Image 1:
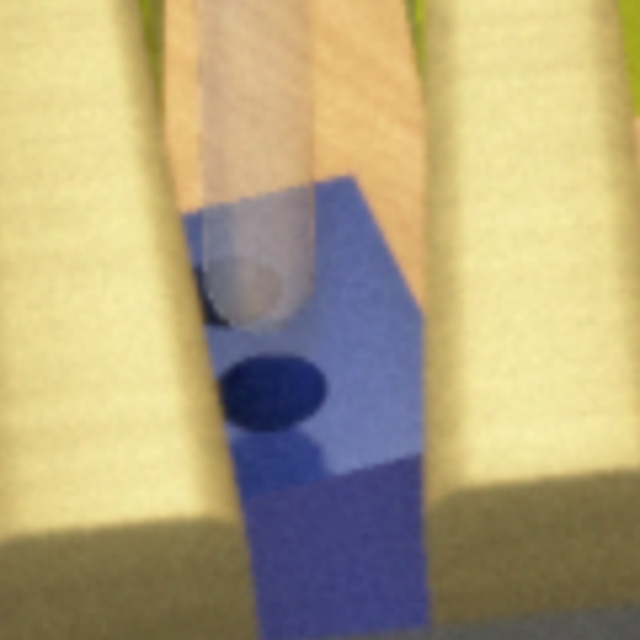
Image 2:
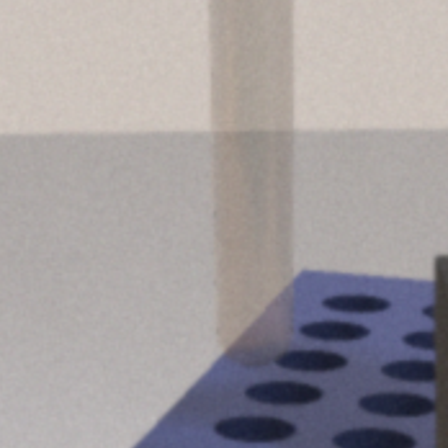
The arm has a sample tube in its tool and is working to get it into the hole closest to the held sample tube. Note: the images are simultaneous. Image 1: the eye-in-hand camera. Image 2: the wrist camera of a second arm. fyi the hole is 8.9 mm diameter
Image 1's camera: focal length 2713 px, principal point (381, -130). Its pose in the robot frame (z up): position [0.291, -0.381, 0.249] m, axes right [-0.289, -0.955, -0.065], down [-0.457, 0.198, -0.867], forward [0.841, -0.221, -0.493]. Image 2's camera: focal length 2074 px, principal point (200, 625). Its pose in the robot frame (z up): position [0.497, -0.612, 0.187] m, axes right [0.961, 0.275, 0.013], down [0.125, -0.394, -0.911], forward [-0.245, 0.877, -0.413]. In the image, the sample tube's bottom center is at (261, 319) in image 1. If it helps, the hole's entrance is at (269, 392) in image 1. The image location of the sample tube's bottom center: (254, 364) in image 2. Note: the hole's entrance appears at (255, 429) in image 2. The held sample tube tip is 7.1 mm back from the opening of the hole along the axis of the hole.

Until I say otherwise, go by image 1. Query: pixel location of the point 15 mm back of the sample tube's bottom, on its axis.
(257, 152)
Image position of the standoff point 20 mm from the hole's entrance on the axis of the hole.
(245, 175)
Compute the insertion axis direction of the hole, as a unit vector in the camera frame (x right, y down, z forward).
[0.07, 0.87, 0.49]
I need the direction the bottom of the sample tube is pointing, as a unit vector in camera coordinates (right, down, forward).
[0.00, 0.87, 0.49]
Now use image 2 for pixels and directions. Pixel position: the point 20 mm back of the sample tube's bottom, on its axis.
(253, 175)
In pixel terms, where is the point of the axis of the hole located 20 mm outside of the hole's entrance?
(259, 242)
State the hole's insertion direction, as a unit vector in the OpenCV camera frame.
[-0.01, 0.91, 0.41]
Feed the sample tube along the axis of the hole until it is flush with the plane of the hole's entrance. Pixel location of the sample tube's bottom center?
(253, 428)
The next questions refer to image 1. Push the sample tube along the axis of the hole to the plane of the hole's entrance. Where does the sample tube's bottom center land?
(269, 393)
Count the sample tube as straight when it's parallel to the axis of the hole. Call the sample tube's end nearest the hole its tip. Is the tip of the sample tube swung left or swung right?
It's swung left.
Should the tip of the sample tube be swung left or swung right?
It should be swung right.
